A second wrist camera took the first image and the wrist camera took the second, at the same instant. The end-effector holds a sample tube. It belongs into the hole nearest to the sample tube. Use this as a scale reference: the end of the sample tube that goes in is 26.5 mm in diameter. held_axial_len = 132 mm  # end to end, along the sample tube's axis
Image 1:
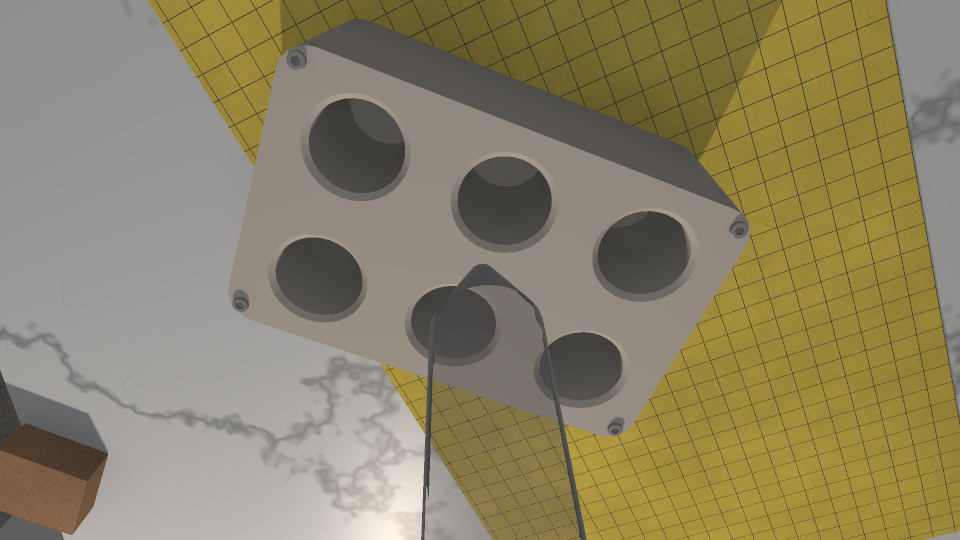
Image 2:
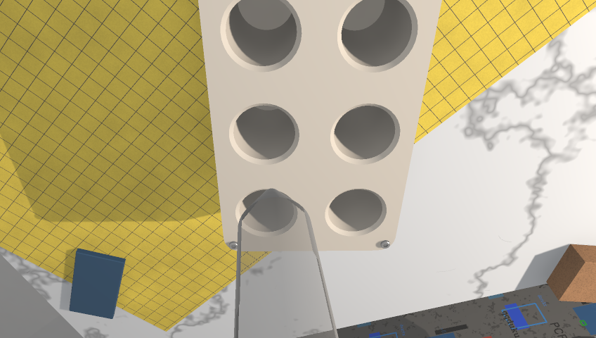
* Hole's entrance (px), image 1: [504, 204]
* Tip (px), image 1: [482, 274]
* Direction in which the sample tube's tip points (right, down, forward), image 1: [-0.04, -0.55, 0.83]
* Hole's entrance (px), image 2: [264, 135]
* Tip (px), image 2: [271, 195]
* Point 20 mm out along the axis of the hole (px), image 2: [262, 157]
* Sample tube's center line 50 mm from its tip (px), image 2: [279, 278]
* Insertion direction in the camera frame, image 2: [-0.02, -0.55, 0.83]
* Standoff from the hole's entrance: 43.1 mm
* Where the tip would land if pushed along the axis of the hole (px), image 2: [273, 142]
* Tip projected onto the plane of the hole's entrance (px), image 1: [488, 212]

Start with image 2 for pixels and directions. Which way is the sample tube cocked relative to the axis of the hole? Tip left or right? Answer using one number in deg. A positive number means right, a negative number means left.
-4

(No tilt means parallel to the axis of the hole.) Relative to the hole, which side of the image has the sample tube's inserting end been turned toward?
Left

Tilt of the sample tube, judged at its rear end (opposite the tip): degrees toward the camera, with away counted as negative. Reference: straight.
7°

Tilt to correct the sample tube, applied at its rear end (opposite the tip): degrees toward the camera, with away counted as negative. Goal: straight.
-7°

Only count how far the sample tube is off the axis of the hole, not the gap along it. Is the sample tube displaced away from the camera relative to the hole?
Yes

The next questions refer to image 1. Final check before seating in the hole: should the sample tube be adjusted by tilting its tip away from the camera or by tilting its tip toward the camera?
It should be adjusted by tilting its tip 6° away from the camera.

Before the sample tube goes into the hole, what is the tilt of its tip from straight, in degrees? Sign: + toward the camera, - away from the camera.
+6°
